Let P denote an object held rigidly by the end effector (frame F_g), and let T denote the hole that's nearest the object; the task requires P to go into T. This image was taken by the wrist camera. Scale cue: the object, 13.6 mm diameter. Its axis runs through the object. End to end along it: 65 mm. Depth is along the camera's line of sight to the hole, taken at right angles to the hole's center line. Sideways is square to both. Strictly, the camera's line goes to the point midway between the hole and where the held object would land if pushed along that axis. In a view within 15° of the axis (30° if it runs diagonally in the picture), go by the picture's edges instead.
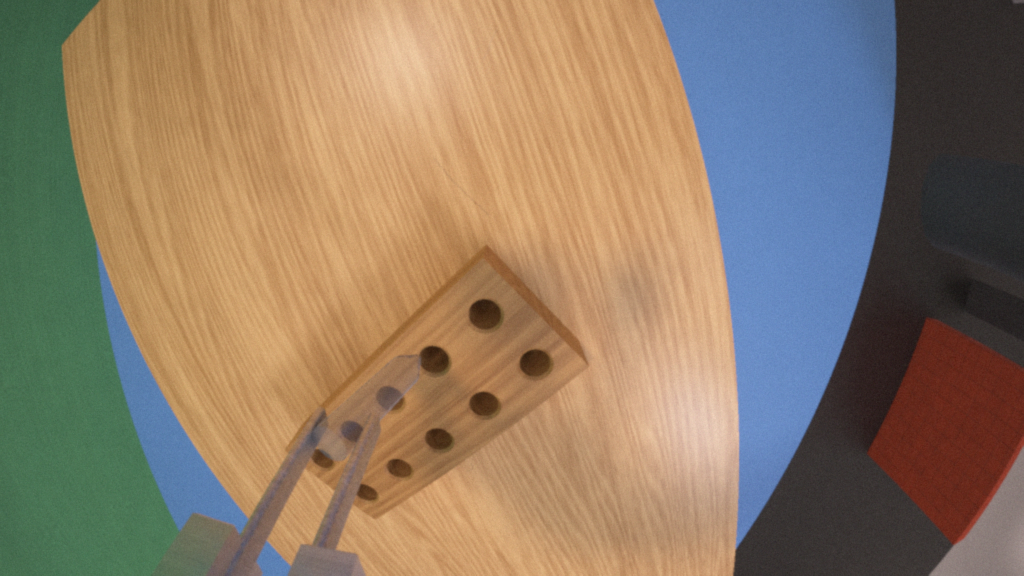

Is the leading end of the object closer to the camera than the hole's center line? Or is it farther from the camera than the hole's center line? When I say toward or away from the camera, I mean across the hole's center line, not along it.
Closer

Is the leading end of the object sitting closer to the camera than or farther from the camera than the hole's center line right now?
Closer

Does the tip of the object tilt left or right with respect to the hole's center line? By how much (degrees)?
14 degrees right
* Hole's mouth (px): (433, 361)
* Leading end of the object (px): (417, 357)
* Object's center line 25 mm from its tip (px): (389, 385)
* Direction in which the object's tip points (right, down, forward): [0.25, -0.28, 0.93]
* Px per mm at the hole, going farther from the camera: 1.8
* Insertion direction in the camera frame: [-0.02, -0.29, 0.96]
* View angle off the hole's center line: 29 degrees
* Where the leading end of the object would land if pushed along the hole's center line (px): (424, 340)
